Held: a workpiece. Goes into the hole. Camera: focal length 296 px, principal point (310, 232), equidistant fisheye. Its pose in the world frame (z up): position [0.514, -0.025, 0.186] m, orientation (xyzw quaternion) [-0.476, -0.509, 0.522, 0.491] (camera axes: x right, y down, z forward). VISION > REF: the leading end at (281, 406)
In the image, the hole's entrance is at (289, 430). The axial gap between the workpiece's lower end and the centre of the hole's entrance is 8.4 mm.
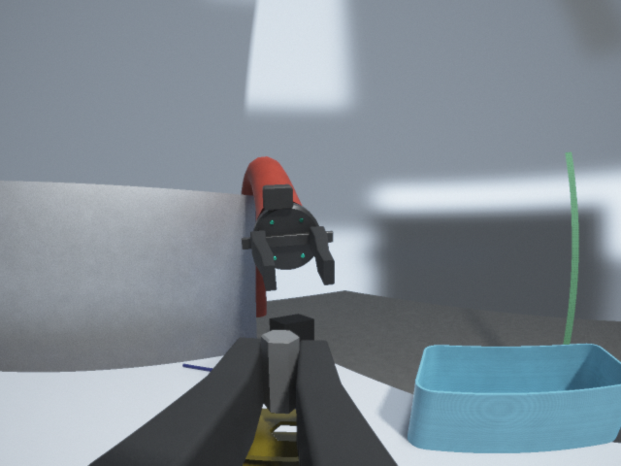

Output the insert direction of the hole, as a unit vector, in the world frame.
[0.00, 0.00, -1.00]

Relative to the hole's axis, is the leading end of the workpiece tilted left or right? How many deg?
1° left

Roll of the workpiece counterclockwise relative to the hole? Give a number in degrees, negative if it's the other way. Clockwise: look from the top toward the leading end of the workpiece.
-1

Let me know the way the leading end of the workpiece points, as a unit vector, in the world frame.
[-0.04, -0.02, -1.00]

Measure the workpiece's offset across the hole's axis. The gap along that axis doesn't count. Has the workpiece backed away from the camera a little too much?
Yes

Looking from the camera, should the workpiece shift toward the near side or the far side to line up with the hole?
Near side

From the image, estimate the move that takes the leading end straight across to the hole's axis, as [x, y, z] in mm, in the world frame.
[3.6, 3.0, 0.0]

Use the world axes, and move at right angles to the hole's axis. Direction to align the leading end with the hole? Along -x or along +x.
+x

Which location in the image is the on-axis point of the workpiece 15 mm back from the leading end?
(280, 369)

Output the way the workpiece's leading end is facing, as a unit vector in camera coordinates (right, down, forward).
[-0.02, 1.00, 0.02]

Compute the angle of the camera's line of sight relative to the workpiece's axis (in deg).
56

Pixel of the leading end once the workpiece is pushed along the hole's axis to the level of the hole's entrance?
(282, 424)
